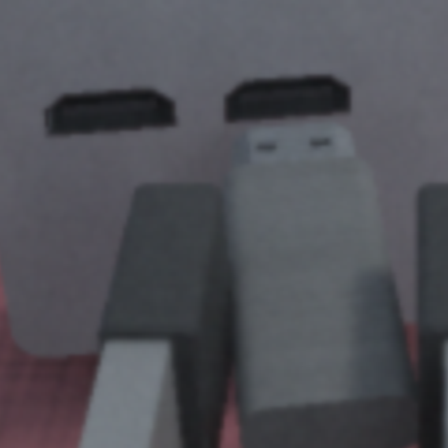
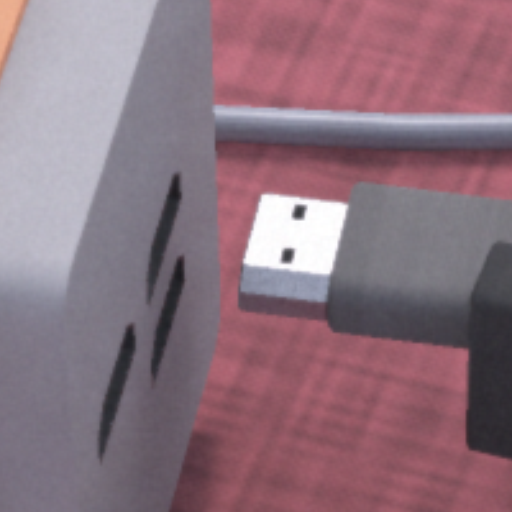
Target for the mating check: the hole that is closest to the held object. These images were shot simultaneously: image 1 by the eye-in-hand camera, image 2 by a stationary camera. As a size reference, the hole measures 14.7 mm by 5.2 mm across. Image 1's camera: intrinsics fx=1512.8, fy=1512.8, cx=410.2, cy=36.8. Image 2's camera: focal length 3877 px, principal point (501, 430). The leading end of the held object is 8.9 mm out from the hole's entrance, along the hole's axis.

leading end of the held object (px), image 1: (291, 140)
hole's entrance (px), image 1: (287, 97)
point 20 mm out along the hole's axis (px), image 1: (300, 197)
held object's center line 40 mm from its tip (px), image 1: (324, 382)
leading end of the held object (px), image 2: (251, 244)
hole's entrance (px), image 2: (163, 231)
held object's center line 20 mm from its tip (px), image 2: (451, 269)
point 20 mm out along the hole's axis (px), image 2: (362, 257)
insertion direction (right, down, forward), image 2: [-0.99, -0.13, 0.08]
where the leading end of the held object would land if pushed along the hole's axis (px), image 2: (163, 233)
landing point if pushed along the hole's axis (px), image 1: (285, 97)

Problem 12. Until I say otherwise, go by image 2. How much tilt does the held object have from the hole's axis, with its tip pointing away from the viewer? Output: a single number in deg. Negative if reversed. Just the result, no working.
0

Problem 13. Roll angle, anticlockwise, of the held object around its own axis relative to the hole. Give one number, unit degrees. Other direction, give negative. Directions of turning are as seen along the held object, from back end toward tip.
0

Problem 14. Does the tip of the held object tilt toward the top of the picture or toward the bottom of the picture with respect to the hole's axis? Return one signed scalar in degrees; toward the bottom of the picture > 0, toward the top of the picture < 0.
0

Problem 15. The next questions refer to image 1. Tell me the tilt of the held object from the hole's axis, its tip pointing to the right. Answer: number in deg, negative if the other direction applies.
0
